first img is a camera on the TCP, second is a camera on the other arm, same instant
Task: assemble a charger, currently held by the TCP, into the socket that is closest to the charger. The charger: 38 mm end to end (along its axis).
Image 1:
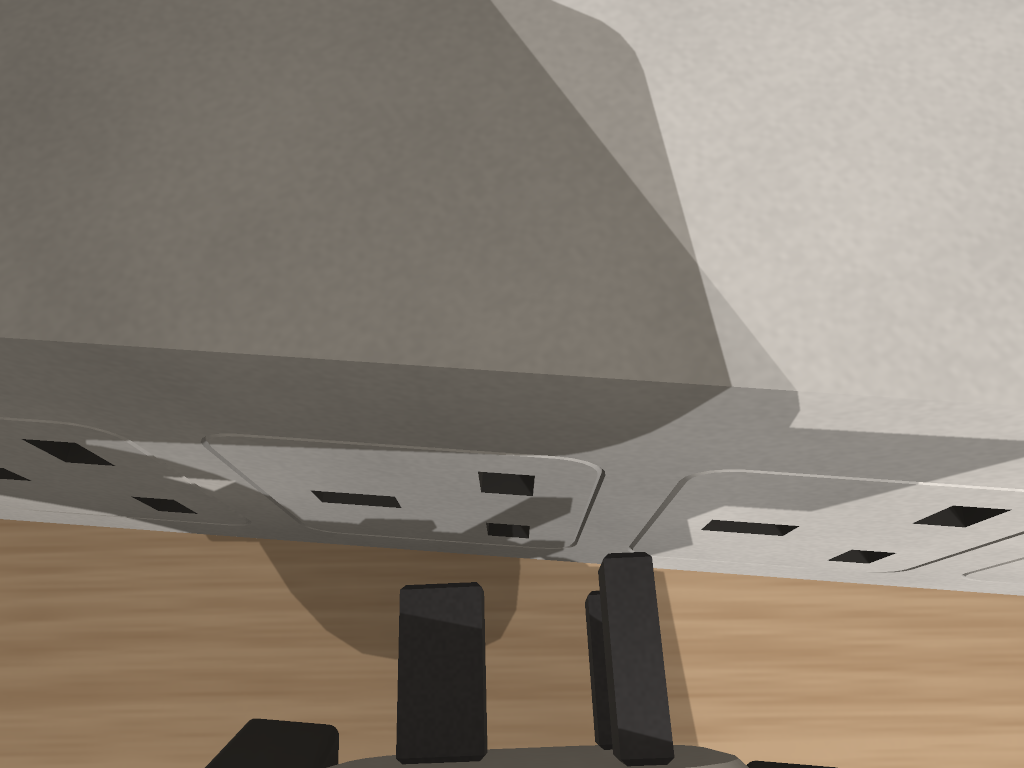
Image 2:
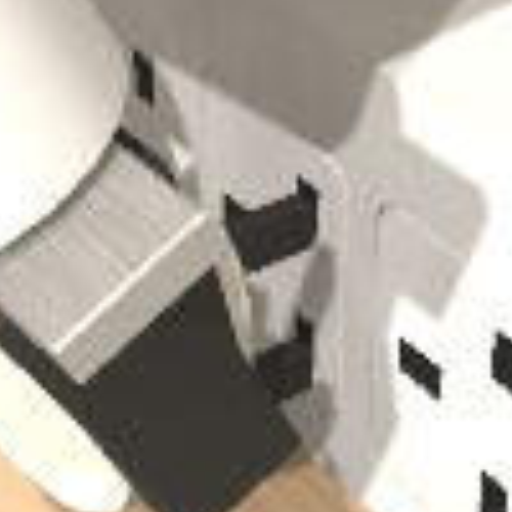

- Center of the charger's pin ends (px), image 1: [517, 582]
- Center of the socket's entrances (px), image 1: [423, 504]
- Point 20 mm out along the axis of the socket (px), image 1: [399, 696]
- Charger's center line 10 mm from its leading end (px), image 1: [521, 690]
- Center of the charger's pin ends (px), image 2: [260, 263]
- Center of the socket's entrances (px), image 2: [268, 244]
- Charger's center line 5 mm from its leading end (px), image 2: [231, 276]
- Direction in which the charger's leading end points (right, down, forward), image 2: [0.78, -0.37, 0.50]
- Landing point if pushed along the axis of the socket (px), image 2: [313, 245]
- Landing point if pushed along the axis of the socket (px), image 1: [523, 499]
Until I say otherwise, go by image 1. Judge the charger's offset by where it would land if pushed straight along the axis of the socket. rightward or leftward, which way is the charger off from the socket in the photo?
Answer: rightward
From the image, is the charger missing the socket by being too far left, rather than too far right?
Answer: No
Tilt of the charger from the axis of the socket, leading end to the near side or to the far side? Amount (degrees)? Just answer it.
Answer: Far side, 1°
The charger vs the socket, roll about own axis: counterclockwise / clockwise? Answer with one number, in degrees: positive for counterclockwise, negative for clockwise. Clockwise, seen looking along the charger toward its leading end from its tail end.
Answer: 2
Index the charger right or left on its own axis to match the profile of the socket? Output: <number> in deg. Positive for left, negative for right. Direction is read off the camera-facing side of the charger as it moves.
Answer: -2
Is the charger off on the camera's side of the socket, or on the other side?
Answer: the camera's side
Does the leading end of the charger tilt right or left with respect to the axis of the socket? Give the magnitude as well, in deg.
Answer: Left, 6°
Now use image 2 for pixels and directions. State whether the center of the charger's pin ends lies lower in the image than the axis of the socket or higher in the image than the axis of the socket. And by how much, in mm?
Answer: Lower, 2 mm
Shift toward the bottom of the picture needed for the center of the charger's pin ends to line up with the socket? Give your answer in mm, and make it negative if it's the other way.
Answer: -2
